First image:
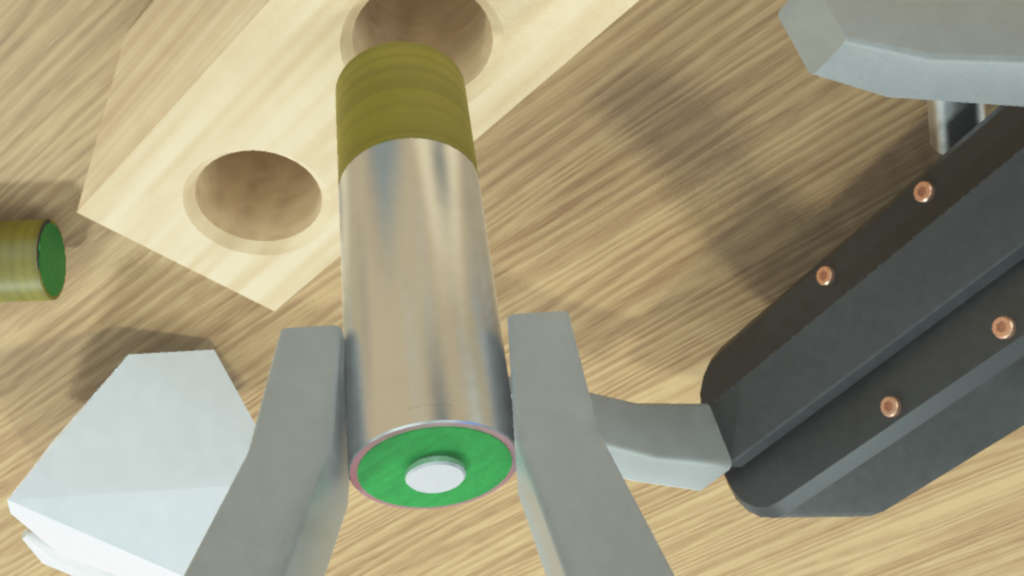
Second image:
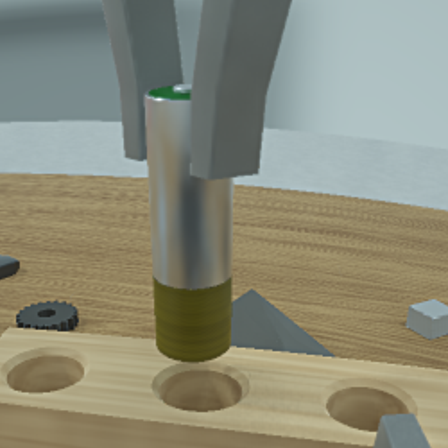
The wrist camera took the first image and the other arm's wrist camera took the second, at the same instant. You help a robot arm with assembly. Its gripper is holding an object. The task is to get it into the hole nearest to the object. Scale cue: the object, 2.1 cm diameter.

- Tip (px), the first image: (400, 92)
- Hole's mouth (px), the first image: (423, 48)
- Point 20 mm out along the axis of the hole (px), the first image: (425, 124)
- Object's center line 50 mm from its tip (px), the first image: (423, 338)
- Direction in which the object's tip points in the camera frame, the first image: [-0.12, -0.77, 0.63]
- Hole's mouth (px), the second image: (200, 384)
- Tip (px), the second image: (193, 343)
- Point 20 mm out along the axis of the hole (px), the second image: (201, 321)
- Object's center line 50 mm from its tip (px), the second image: (190, 170)
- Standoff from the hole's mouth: 11.6 mm
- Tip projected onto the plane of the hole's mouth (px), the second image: (193, 378)
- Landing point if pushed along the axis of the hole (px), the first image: (400, 49)
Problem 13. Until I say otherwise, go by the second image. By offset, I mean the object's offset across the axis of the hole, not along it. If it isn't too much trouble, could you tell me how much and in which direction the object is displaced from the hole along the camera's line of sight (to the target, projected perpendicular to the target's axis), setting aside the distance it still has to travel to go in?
3.3 mm away from the camera
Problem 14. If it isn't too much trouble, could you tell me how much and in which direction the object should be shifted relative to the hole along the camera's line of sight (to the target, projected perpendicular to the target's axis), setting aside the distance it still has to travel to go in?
3.3 mm toward the camera
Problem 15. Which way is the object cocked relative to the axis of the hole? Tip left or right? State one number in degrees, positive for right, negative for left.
1
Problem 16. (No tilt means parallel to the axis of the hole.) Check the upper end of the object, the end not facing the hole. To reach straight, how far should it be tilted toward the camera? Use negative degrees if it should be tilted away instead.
-4°
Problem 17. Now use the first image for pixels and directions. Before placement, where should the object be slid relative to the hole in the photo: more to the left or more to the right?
It should be slid more to the right.
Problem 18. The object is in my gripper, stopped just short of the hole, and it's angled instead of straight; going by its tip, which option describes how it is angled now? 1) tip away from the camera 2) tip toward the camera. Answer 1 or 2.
2
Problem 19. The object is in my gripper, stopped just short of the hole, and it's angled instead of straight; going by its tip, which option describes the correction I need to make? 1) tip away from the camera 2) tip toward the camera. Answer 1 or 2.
1
